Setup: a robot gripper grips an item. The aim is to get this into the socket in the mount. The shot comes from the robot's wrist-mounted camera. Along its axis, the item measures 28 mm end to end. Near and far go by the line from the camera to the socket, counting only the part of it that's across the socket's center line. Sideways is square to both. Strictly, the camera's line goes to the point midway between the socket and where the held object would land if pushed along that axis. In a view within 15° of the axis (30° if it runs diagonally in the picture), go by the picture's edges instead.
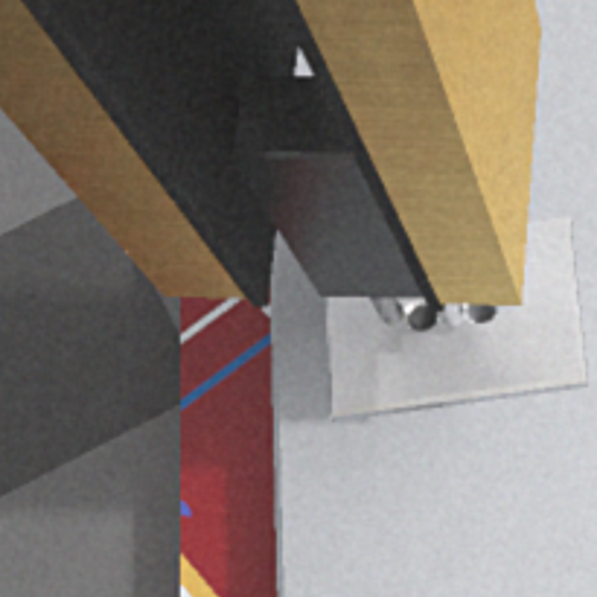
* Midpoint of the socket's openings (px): x=451, y=311
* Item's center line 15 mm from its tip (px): x=374, y=219
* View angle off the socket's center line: 35°
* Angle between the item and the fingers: 0°
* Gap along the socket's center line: 1.8 mm
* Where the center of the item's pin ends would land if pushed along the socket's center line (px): x=428, y=325
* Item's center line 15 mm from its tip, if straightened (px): x=366, y=205
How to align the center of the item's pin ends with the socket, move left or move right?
Right
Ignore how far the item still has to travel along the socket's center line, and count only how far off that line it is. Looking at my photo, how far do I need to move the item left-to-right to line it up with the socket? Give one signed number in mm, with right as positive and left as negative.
+2.2 mm
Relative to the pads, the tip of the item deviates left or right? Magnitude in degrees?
0°
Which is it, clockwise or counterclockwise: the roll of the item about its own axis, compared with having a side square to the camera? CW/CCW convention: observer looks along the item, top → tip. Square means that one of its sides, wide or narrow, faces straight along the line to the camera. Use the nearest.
Clockwise
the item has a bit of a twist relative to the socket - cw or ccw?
cw
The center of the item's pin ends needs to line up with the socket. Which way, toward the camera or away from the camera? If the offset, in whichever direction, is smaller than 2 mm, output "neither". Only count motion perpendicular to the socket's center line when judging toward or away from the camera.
neither
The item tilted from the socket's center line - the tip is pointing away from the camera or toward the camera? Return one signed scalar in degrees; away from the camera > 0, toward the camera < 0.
5
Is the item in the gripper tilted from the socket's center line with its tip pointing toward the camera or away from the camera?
Away
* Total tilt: 5°
